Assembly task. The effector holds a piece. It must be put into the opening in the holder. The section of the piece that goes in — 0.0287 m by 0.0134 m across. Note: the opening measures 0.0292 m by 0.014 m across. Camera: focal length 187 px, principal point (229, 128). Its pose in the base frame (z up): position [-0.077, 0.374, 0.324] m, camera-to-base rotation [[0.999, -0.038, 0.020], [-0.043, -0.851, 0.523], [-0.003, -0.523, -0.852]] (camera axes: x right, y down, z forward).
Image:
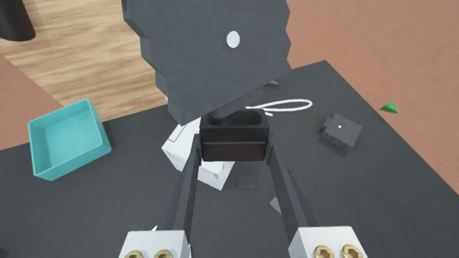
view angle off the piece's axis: 62°

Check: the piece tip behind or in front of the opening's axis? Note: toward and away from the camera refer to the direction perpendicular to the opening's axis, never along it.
in front

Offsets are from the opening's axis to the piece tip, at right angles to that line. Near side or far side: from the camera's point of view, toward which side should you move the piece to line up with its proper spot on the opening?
Far side

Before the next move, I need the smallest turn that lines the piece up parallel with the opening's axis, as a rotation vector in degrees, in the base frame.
[0, 13, -5]

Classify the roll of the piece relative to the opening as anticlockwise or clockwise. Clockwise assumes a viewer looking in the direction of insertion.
anticlockwise

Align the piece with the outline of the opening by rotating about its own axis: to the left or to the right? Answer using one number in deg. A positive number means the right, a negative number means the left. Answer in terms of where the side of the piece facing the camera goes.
-31

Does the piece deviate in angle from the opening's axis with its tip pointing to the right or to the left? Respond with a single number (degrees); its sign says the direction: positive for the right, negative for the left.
14
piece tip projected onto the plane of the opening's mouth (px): (234, 120)
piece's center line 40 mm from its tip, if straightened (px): (238, 4)

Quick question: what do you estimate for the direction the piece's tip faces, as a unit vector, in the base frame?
[0.20, -0.38, -0.90]
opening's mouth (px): (233, 117)
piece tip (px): (234, 103)

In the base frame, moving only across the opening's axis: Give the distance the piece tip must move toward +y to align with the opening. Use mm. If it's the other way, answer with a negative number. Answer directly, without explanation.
2.2
